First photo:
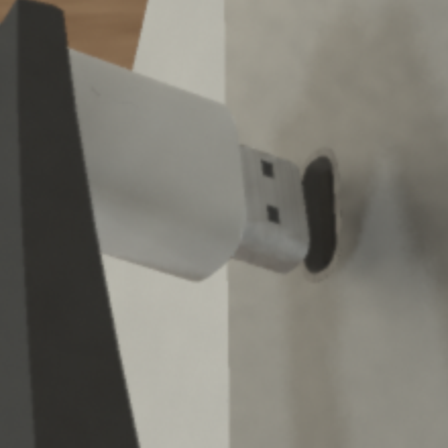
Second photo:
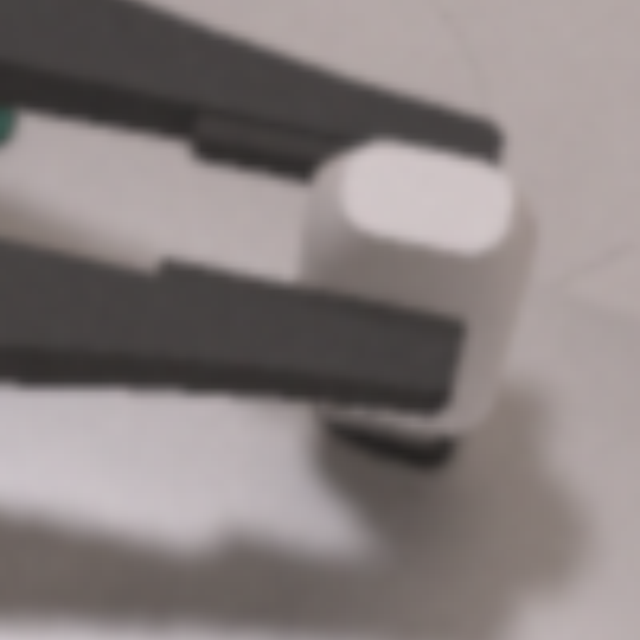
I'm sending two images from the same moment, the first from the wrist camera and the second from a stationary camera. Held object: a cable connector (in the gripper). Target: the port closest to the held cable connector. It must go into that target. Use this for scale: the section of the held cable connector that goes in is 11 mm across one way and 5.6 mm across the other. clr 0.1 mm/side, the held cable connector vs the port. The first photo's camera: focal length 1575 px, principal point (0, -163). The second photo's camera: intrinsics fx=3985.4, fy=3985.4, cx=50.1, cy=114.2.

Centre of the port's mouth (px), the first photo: (318, 214)
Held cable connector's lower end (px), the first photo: (288, 217)
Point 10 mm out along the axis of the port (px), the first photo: (226, 192)
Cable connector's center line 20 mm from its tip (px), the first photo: (109, 157)
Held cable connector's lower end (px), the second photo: (384, 401)
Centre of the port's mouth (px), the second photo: (392, 425)
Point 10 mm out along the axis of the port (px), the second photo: (401, 371)
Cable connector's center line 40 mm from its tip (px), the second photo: (422, 218)
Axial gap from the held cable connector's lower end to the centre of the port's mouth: 3.2 mm
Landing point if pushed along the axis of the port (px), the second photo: (382, 418)
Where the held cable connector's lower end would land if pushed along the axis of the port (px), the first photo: (318, 224)
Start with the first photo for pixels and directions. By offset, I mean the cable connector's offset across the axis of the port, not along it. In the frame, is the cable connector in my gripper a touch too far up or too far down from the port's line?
down
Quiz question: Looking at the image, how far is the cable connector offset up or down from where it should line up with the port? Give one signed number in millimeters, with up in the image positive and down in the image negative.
-1.0 mm
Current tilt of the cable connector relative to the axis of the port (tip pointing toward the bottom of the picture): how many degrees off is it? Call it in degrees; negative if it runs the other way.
5
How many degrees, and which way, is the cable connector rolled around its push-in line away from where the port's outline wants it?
11° counterclockwise.
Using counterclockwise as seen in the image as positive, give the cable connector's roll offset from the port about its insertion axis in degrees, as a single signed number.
11
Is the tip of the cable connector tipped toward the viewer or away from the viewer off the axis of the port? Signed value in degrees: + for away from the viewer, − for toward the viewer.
5
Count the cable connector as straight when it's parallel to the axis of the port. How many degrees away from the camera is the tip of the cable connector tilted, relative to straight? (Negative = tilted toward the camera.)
5°
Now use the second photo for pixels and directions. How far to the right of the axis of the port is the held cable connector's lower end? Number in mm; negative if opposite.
-0.9
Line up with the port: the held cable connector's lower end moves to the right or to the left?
Right
